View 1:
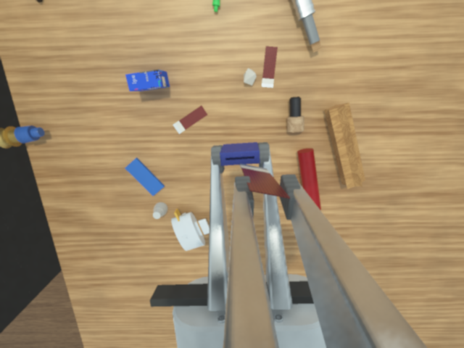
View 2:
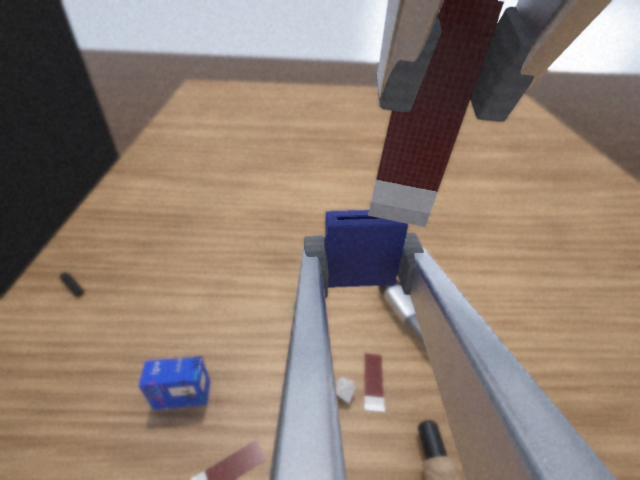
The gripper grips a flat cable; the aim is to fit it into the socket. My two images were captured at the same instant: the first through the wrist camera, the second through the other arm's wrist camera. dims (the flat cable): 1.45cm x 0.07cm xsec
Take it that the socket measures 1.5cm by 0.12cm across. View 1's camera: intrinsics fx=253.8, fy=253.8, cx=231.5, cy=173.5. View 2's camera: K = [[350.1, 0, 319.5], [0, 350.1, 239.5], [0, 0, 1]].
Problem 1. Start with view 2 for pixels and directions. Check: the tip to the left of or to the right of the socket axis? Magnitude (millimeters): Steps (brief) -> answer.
Tip at [396, 220], socket at [366, 216]
Gap along the axis ≈ 1.9 mm
Pushed straight in, it lands at [395, 226]
Its miss has a component of 30.2 px to the right
Scale that way ≈ 3.92 px/mm
Offset = 30.2 / 3.92 = 7.7 mm
Answer: Right, 7.7 mm
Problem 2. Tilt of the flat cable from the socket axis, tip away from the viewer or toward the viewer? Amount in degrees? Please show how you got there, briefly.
If it were straight, the flat cable would be seen about 53° from end-on
It's seen about 59° from end-on
Its back end leans 59 - 53 = 6° away from the viewer, so its tip points toward the viewer
Answer: Toward, 6 deg
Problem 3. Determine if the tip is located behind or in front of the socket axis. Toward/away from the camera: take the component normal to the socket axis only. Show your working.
View 2: tip at [396, 220], socket at [366, 216]
View 1: tip at [253, 166], socket at [239, 158]
Let g be the gap along the axis, d the offset away from view 2's camera, and s the offset to the right in view 2
s ≈ 7.7 mm
In view 2 it looks -0.1 mm out along the axis: 0.8 g + 0.6 d - 0.03 s = -0.1
In view 1 it looks 3.7 mm out along the axis: 0.25 g - 0.96 d + 0.14 s = 3.7
Solving: g = 1.9 mm, d = -2.2 mm
Answer: In front
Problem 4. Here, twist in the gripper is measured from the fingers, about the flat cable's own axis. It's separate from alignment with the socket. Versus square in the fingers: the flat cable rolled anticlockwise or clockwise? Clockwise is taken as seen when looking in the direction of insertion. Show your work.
Across its tip, its midline runs from [367, 214] to [425, 226]
Square in the fingers, that would run from [367, 218] to [424, 222]
So it's rolled about 14° clockwise
Answer: Clockwise
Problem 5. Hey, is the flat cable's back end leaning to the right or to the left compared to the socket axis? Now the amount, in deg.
Right, 4 deg
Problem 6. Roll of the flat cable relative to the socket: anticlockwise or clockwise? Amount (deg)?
Clockwise, 16 deg
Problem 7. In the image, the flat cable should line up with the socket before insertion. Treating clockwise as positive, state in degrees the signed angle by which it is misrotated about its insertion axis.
+16°
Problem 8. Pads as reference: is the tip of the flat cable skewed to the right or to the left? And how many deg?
0 deg
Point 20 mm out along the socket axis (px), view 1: [238, 169]
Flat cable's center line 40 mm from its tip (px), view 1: [266, 188]
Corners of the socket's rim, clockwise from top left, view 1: [225, 158], [253, 156], [254, 158], [225, 160]
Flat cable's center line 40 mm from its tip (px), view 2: [448, 39]
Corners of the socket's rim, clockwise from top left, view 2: [337, 216], [393, 214], [394, 217], [338, 219]
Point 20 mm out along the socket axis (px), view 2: [374, 146]
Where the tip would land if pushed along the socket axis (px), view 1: [253, 165]
